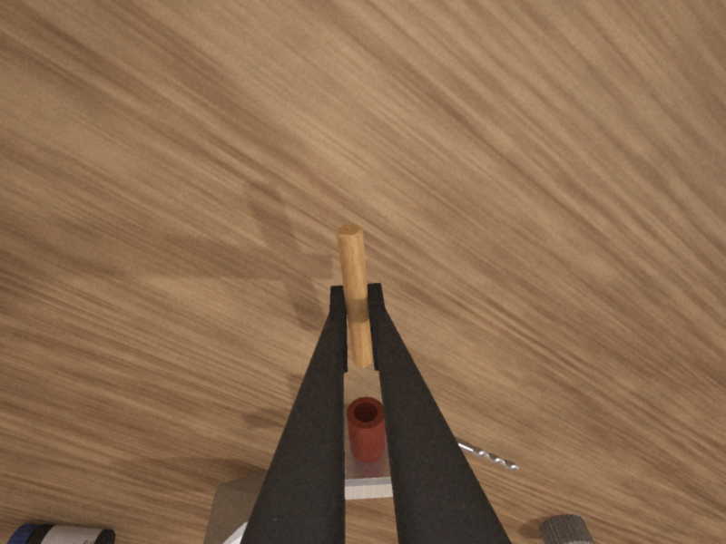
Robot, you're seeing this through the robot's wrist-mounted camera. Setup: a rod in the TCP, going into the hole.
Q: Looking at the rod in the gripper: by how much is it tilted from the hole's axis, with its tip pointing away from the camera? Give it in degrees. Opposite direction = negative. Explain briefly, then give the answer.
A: Tip at (362, 360)
50 mm back along its center line: (355, 292)
If it were straight, that would be at (358, 281)
The difference has a component of 10.0 px nearer to the camera
At about 1.24 px/mm, that's 10.0 / 1.24 = 8.1 mm
Its tail end leans asin(8.1 / 50) = 9° that way, so its tip points further from the camera
Answer: 9
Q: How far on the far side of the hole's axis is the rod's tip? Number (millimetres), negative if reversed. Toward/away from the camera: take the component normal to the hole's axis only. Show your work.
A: Tip at (362, 360), hole at (365, 412)
Gap along the axis ≈ 34.7 mm
Pushed straight in, it lands at (365, 404)
Its miss has a component of 7.5 px further from the camera
Scale that way ≈ 1.46 px/mm
Offset = 7.5 / 1.46 = 5.1 mm
Answer: 5.1
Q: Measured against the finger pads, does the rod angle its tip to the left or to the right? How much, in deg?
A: right, 2°
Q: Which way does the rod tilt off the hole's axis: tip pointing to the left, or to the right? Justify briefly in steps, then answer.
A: Tip at (362, 360)
50 mm back along its center line: (355, 292)
If it were straight, that would be at (358, 281)
The difference has a component of 3.0 px to the left
At about 2.22 px/mm, that's 3.0 / 2.22 = 1.4 mm
Its tail end leans asin(1.4 / 50) = 2° that way, so its tip points to the right
Answer: right
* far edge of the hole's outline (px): (365, 402)
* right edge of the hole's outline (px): (377, 411)
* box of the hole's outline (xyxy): [354, 402, 377, 422]
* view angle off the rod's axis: 36°
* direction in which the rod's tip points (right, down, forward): [0.06, 0.75, 0.66]
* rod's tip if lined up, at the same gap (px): (363, 368)
